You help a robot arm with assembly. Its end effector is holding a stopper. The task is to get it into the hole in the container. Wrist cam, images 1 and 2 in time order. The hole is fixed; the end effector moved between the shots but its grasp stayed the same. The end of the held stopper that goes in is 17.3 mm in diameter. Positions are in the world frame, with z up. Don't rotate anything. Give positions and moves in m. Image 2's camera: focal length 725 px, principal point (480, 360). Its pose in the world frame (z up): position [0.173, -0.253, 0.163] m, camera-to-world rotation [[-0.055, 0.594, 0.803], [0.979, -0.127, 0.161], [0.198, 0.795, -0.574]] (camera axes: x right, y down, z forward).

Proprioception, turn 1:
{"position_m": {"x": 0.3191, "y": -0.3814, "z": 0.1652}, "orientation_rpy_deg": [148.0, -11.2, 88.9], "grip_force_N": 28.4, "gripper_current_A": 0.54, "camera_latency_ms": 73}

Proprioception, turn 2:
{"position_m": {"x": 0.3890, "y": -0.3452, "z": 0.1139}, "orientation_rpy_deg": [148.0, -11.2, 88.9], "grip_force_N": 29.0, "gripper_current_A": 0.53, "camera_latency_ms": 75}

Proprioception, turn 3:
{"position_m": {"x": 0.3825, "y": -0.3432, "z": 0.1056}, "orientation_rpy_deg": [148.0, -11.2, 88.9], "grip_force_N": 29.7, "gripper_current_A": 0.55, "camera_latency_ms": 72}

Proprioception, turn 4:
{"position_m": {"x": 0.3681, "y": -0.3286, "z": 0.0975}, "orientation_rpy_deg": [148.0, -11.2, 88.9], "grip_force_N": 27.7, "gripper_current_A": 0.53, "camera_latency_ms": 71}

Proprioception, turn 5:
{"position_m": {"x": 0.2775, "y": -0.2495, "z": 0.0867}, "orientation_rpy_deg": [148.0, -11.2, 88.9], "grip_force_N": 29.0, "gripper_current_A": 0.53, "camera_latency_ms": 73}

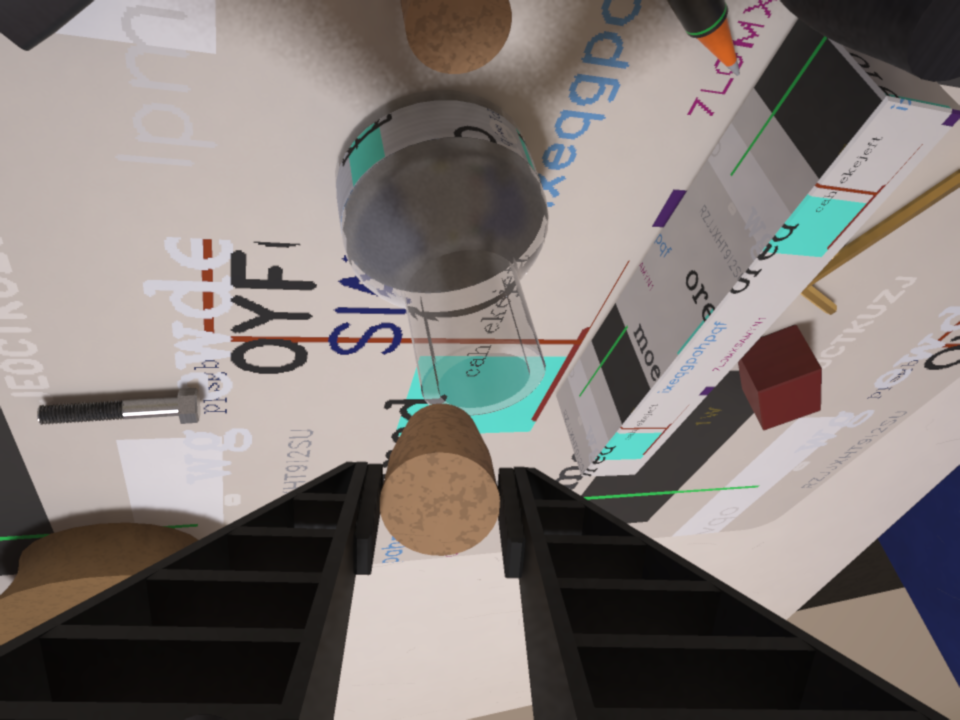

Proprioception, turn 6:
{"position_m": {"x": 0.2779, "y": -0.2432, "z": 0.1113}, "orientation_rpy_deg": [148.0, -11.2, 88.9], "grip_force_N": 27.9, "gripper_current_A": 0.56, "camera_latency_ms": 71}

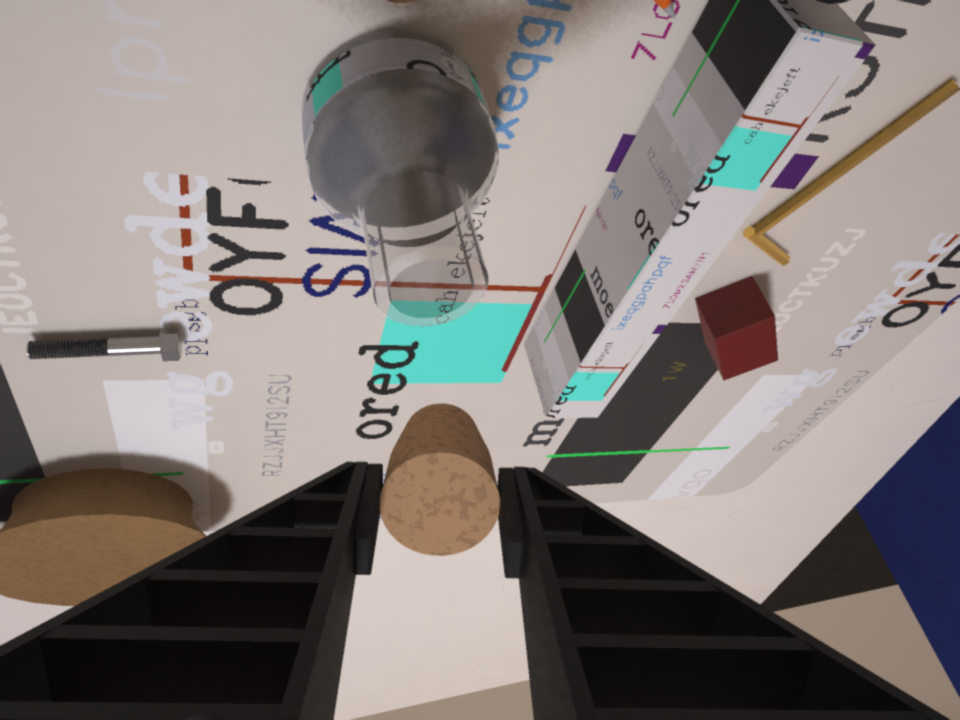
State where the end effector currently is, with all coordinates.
{"x": 0.2779, "y": -0.2432, "z": 0.1113}

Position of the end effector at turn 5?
{"x": 0.2775, "y": -0.2495, "z": 0.0867}

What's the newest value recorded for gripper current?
0.56 A

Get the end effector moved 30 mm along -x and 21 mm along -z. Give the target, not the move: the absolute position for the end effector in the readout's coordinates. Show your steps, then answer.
Now at {"x": 0.2779, "y": -0.2432, "z": 0.1113}
Move by {"x": -0.0300, "y": 0.0000, "z": -0.0210}
x: 0.2779 - 0.0300 = 0.2479
y: -0.2432 + 0.0000 = -0.2432
z: 0.1113 - 0.0210 = 0.0903
Answer: {"x": 0.2479, "y": -0.2432, "z": 0.0903}

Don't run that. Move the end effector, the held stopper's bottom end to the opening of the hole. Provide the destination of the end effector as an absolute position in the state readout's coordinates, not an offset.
{"x": 0.2790, "y": -0.2391, "z": 0.0750}
